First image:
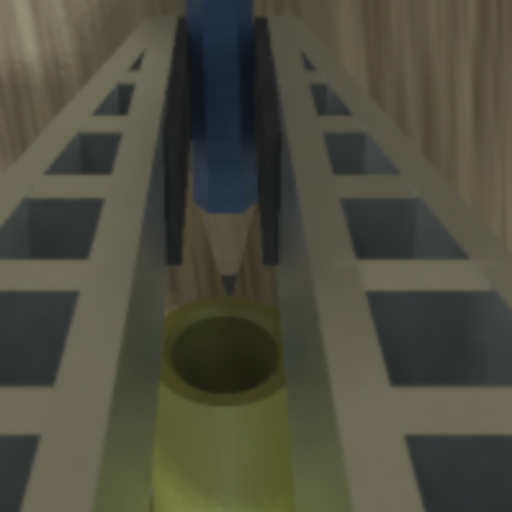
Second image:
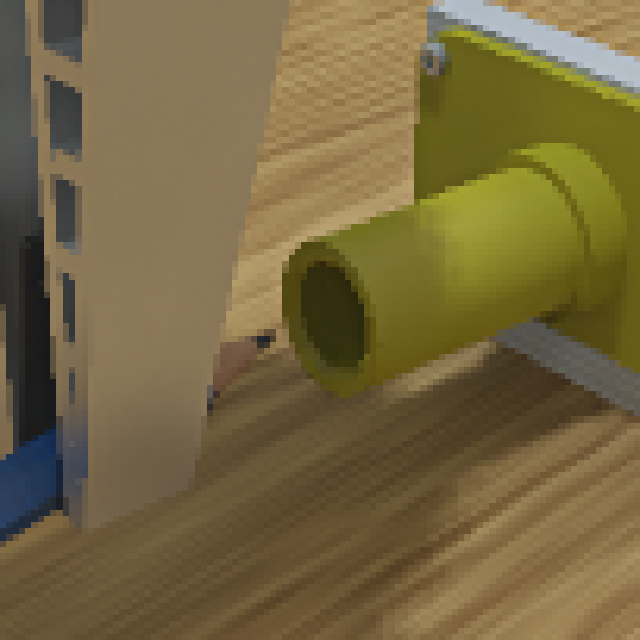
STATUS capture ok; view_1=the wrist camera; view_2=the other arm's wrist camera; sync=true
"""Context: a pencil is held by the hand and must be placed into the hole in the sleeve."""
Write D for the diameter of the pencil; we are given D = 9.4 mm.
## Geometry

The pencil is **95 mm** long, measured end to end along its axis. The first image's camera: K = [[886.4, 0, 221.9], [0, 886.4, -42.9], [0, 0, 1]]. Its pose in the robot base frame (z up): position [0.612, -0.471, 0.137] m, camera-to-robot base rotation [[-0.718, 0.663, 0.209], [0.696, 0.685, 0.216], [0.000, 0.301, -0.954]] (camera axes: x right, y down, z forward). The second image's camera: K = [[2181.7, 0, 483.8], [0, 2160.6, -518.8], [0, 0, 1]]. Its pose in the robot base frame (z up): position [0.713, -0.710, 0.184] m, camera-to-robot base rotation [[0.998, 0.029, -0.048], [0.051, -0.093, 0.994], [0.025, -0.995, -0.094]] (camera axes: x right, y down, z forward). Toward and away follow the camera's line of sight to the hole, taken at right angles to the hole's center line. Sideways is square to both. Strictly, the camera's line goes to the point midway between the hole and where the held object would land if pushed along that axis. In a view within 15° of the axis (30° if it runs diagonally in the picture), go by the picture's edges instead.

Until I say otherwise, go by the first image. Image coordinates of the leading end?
[229, 293]
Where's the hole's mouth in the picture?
[224, 347]
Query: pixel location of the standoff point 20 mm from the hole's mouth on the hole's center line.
[224, 230]
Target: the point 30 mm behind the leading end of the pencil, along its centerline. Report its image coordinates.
[222, 93]
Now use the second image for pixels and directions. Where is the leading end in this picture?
[273, 334]
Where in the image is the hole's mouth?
[328, 318]
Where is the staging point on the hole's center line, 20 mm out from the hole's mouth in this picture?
[218, 361]
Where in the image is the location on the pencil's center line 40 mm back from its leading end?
[40, 477]
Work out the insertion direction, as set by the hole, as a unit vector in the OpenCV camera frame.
[0.73, -0.05, 0.68]
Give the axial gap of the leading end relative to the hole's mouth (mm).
9.7 mm
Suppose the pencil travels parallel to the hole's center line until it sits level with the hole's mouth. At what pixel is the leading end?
[325, 313]
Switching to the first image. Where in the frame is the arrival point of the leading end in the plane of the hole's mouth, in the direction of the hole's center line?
[229, 349]
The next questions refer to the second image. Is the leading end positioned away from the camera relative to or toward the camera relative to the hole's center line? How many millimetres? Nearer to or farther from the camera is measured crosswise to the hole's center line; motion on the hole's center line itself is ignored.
Away, 0.3 mm
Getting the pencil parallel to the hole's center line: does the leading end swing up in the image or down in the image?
Down
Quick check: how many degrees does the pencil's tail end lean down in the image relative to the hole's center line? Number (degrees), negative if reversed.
+9
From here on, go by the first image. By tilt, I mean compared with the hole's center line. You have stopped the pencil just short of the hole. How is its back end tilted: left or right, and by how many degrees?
Left, 2°
